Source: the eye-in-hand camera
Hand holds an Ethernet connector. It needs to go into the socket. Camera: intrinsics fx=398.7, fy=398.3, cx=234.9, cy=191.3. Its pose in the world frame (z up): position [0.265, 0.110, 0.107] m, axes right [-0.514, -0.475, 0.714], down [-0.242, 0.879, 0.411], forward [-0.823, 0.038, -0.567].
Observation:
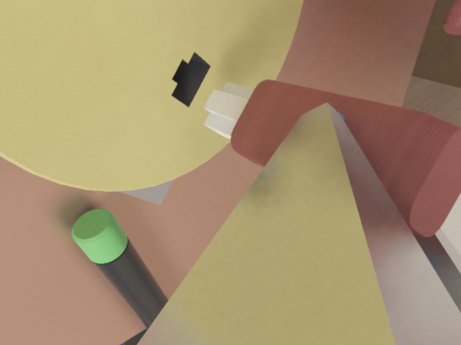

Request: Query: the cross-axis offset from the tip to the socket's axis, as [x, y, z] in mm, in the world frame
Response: [4.1, -2.9, 0.0]
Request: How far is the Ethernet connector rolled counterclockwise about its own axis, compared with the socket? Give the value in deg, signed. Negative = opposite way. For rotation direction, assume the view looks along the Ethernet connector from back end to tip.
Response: 0
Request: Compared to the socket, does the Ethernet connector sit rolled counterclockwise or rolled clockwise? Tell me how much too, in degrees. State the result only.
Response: 0°
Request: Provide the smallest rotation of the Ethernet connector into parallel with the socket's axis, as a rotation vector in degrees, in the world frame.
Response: [0, -14, 0]
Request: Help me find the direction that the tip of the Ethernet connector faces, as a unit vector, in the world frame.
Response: [-0.23, 0.00, -0.97]
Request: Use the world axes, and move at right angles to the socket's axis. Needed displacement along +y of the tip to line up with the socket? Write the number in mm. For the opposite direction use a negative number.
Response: -2.9
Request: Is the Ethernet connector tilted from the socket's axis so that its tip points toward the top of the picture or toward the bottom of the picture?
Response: Down
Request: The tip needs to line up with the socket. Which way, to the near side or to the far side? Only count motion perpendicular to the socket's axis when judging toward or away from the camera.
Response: Near side
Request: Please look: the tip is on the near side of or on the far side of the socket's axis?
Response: Far side
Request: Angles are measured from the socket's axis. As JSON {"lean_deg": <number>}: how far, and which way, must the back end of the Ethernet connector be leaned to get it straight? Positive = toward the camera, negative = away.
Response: {"lean_deg": -13}
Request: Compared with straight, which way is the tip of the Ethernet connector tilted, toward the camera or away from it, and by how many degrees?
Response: Away from the camera, 13°
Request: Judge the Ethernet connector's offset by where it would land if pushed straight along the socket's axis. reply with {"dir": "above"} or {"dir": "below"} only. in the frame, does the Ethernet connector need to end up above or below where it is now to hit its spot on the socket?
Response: {"dir": "above"}
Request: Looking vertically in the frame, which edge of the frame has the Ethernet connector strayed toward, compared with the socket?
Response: The bottom edge
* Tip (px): (223, 109)
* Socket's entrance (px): (191, 80)
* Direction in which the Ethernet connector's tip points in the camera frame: [-0.57, -0.34, 0.74]
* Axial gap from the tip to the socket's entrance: 10.6 mm
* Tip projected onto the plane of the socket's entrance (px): (195, 97)
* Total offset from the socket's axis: 5.0 mm
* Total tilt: 14°
